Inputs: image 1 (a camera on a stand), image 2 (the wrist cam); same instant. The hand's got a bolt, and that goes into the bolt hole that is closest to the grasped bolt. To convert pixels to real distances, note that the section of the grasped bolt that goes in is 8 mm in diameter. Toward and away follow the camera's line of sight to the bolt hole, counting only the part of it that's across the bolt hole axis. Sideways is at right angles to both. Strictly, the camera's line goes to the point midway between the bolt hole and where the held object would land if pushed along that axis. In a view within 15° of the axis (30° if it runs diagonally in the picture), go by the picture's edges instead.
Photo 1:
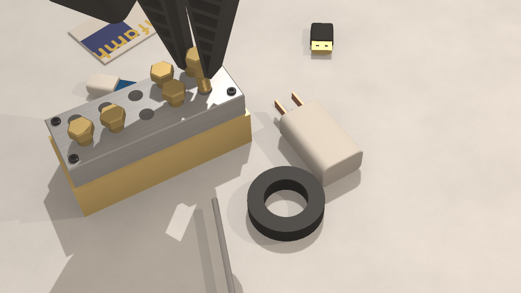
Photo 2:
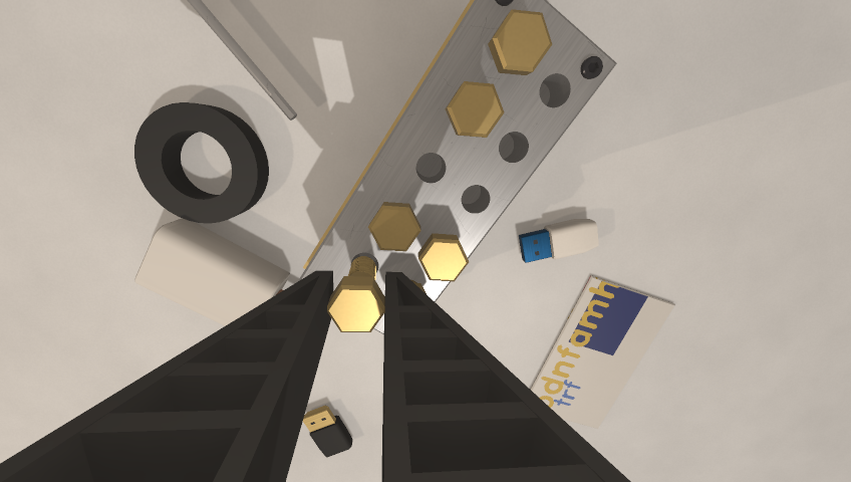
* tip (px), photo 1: [204, 88]
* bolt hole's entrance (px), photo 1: [204, 89]
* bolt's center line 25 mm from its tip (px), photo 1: [197, 56]
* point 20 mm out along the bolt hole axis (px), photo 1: [201, 65]
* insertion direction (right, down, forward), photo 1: [0.03, 0.60, 0.80]
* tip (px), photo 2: [363, 267]
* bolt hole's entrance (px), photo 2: [364, 265]
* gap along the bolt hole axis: 1.5 mm
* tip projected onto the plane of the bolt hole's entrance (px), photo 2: [364, 265]
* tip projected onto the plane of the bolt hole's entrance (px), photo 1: [205, 89]
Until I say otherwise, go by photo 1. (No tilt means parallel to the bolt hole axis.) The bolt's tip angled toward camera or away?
toward
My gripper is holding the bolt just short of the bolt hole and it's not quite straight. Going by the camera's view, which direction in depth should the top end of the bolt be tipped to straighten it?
Toward the camera
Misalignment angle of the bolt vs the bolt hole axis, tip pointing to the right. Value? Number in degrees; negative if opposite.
3.2
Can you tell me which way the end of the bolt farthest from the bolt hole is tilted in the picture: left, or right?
Left
